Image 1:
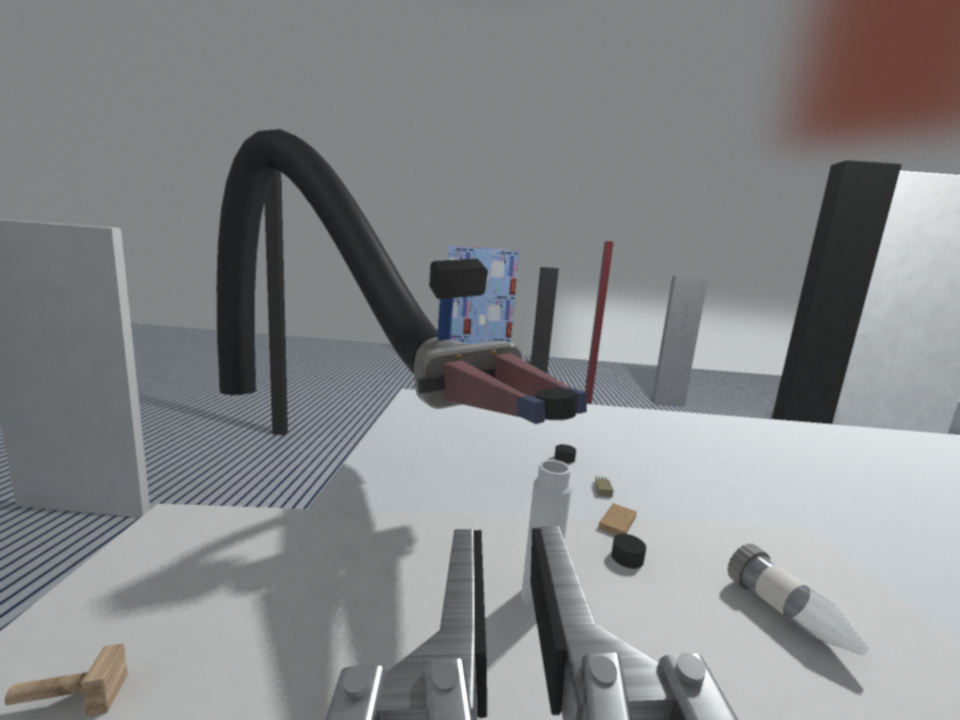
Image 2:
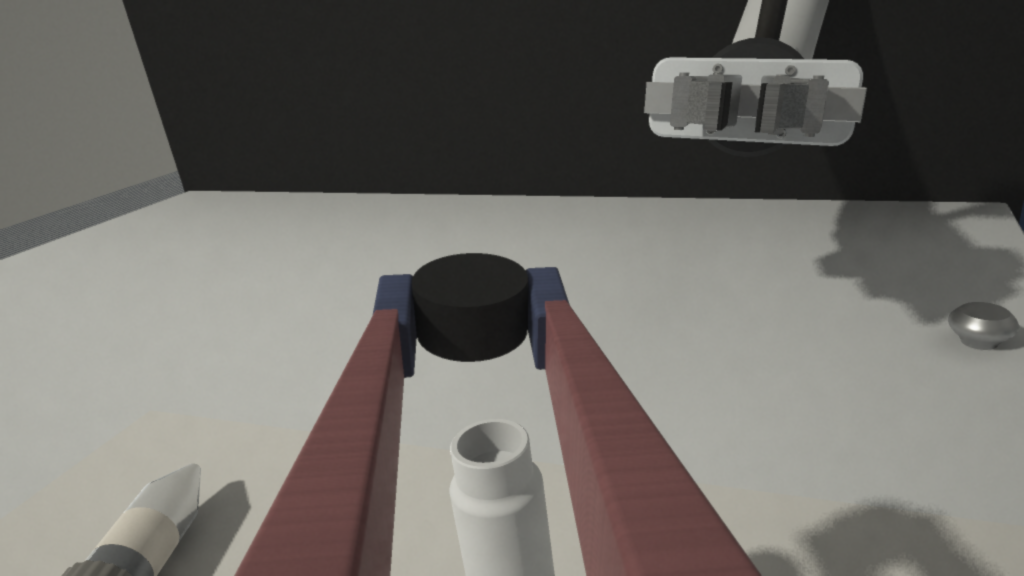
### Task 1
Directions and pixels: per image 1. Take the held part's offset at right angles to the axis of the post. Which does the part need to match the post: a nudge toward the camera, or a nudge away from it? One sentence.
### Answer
It needs a nudge toward the camera.
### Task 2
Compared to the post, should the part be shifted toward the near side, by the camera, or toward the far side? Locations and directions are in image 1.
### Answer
Toward the near side, 3.2 mm.
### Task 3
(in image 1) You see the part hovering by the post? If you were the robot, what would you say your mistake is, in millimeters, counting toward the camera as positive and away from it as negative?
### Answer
-3.2 mm
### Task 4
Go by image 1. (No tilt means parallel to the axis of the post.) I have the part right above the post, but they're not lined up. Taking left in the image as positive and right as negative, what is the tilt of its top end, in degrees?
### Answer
8°
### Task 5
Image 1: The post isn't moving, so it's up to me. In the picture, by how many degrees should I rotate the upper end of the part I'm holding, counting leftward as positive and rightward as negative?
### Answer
-8°
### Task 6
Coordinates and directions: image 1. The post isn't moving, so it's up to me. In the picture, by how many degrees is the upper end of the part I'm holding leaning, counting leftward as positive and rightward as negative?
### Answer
8°
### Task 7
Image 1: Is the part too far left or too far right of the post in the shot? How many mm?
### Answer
Left, 3.1 mm
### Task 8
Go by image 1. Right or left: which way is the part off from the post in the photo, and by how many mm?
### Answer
Left, 3.1 mm
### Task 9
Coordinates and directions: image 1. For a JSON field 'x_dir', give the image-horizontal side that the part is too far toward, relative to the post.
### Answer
left
